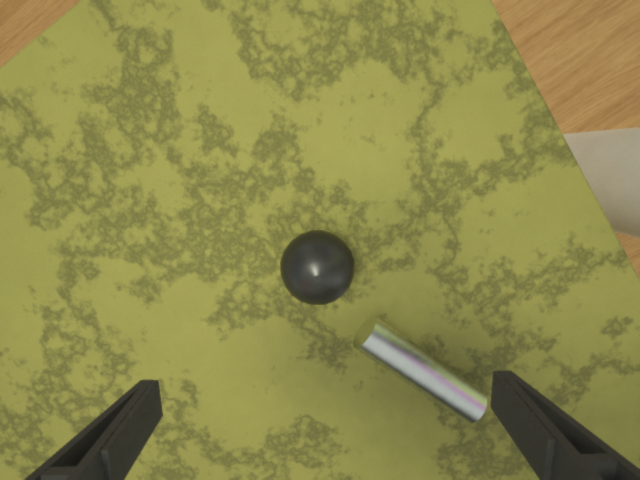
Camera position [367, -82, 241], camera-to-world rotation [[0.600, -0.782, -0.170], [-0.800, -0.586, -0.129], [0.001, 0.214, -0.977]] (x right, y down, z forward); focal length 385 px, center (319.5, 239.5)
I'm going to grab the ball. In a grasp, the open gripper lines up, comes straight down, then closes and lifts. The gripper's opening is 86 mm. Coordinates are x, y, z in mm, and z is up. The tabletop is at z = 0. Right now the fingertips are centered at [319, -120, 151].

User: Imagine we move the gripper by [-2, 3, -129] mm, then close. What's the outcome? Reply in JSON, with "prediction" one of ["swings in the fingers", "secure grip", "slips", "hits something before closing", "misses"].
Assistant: {"prediction": "secure grip"}

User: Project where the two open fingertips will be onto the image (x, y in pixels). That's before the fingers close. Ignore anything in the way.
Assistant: [243, 262] and [389, 258]

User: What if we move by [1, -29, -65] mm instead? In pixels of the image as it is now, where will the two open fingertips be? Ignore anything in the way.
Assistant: [279, 339] and [477, 334]

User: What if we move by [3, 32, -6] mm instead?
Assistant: [69, 311] and [396, 303]

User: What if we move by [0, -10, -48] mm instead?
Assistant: [232, 334] and [455, 328]

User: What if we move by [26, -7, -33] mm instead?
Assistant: [259, 293] and [516, 286]

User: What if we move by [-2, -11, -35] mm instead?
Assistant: [225, 357] and [468, 351]

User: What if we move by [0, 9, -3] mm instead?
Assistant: [138, 373] and [462, 364]

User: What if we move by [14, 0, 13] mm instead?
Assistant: [172, 387] and [559, 377]
